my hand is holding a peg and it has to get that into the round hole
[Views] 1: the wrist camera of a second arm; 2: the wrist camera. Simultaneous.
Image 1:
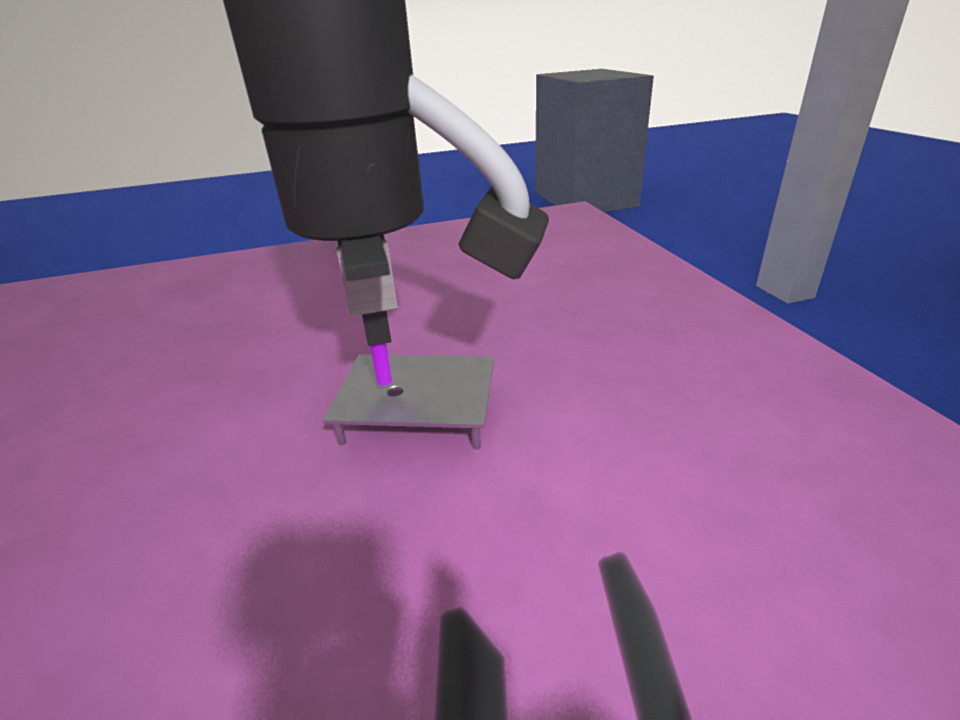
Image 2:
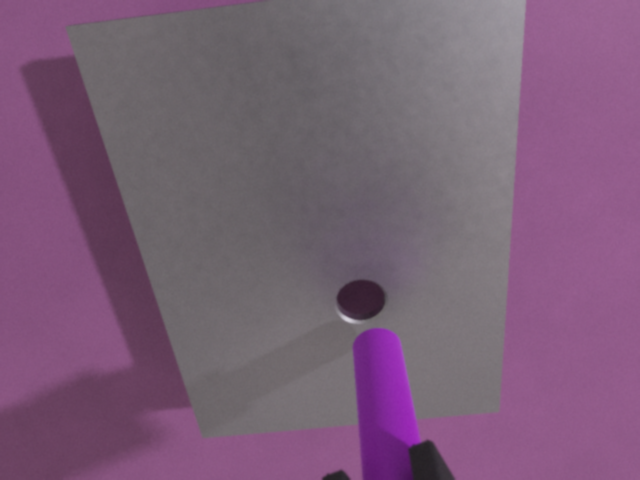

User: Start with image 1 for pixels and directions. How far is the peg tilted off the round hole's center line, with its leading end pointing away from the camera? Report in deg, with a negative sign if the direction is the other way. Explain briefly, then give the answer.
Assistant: If it were straight, the peg would be seen about 56° from end-on
It's seen about 56° from end-on
Its back end leans 56 - 56 = 0°
Final answer: 0
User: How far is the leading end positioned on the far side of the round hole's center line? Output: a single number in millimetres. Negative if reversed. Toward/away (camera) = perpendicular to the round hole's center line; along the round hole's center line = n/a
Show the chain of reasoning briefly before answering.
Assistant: Image 1: leading end at (384, 381), round hole at (395, 391)
Image 2: leading end at (376, 347), round hole at (361, 302)
Let g be the gap along the axis, d the offset away from image 1's camera, and s the offset to the right in image 1
s ≈ -5.0 mm
In image 1 it looks 6.7 mm out along the axis: 0.82 g + 0.57 d + 0.01 s = 6.7
In image 2 it looks 2.0 mm across the axis (right is positive): -0.95 d - 0.33 s = 2.0
Solving: g = 8.5 mm, d = -0.4 mm
Final answer: -0.4
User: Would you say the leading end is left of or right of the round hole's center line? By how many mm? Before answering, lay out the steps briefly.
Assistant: Leading end at (384, 381), round hole at (395, 391)
Gap along the axis ≈ 8.5 mm
Pushed straight in, it lands at (386, 392)
Its miss has a component of 8.6 px left
Scale that way ≈ 1.7 px/mm
Offset = 8.6 / 1.7 = 5.1 mm
Final answer: 5.1 mm left
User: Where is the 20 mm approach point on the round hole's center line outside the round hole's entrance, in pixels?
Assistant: (390, 363)
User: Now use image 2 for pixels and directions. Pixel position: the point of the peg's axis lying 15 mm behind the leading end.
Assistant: (385, 407)
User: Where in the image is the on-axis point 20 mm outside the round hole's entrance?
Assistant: (369, 372)
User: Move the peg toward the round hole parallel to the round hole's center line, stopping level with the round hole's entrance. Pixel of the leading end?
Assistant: (372, 319)
